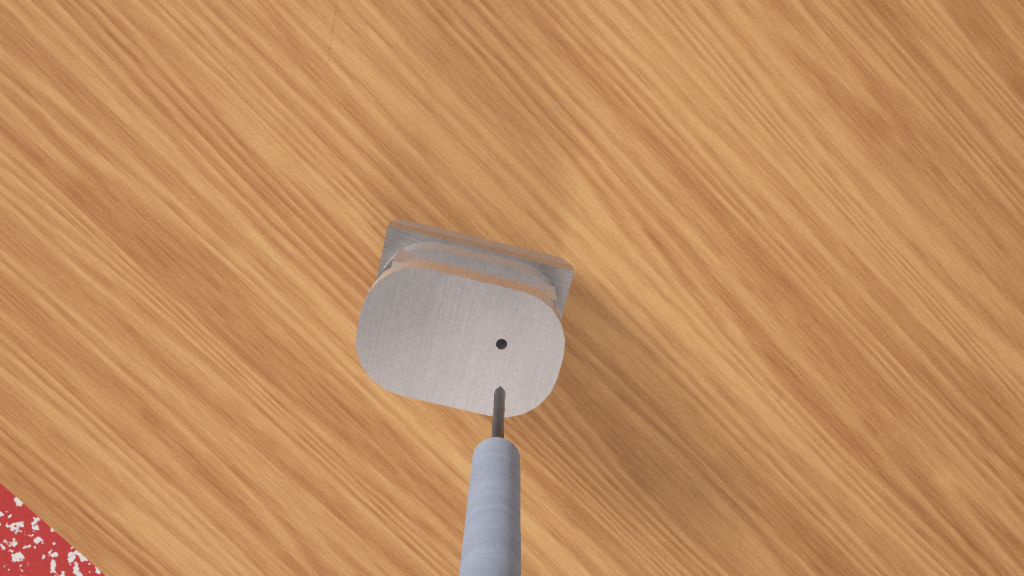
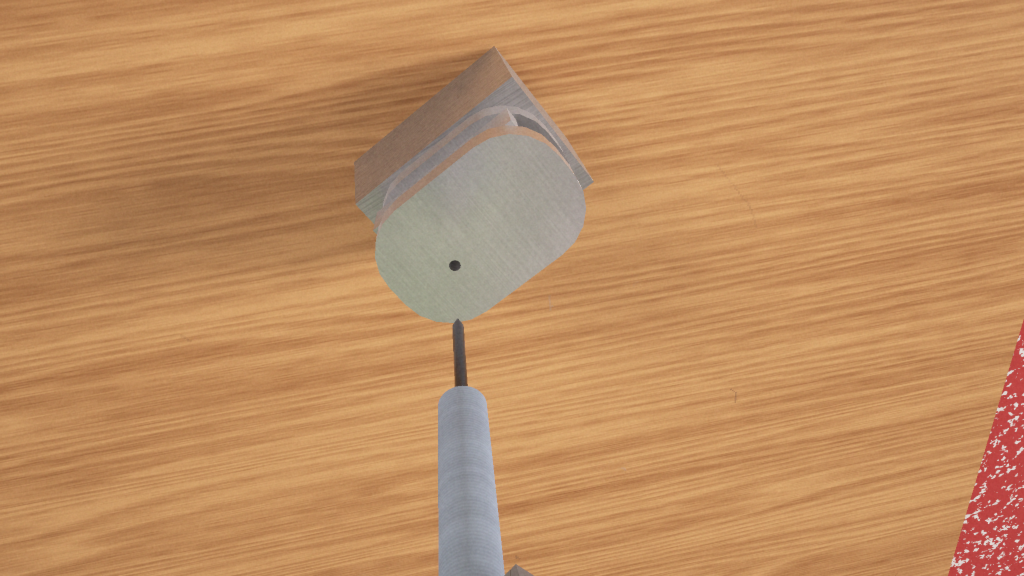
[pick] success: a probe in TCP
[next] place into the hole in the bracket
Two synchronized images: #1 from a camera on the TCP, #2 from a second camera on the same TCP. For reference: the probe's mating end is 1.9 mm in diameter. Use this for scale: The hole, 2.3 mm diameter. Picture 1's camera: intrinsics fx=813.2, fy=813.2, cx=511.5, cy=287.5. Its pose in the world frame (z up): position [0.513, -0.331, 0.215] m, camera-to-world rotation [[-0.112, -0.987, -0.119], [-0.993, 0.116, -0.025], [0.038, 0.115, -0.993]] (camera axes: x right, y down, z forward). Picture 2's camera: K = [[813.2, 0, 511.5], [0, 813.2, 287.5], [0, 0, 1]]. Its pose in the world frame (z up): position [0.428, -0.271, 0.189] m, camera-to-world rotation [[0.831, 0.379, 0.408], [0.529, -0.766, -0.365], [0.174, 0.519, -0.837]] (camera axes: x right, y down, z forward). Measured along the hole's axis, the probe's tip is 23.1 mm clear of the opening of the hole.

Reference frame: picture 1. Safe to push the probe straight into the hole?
Yes. It's lined up and straight, so slide it straight in.
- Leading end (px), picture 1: (500, 386)
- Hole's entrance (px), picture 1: (501, 344)
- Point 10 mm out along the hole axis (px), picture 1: (500, 361)
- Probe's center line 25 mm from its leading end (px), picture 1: (496, 451)
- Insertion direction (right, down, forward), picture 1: [0.00, -0.27, 0.96]
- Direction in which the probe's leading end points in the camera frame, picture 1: [0.01, -0.26, 0.97]
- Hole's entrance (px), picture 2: (454, 265)
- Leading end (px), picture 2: (457, 319)
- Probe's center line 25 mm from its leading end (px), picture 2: (461, 397)
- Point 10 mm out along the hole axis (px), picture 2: (455, 286)
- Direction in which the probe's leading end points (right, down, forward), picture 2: [-0.09, -0.41, 0.91]
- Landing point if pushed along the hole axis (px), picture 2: (455, 266)
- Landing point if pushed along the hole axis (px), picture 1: (501, 343)
